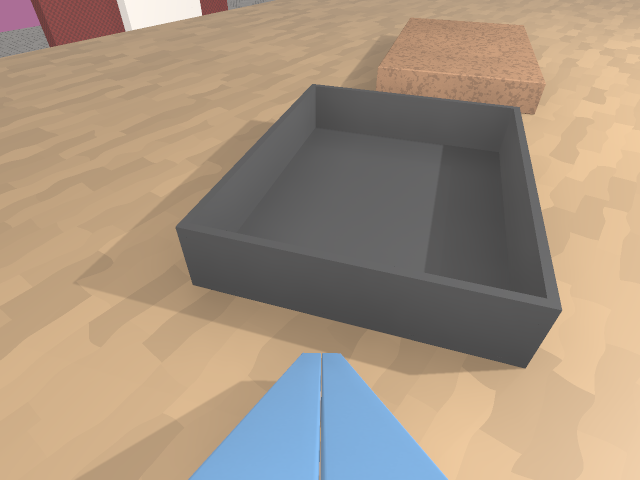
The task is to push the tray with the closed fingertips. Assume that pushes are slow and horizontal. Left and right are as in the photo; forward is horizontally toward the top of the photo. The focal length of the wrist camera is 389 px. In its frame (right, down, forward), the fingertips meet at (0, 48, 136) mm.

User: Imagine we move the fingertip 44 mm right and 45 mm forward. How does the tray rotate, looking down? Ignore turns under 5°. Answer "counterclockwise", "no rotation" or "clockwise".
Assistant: counterclockwise

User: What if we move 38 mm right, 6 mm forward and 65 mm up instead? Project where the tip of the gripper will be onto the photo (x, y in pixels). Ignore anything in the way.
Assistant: (471, 218)

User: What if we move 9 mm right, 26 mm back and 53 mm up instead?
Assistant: (368, 355)
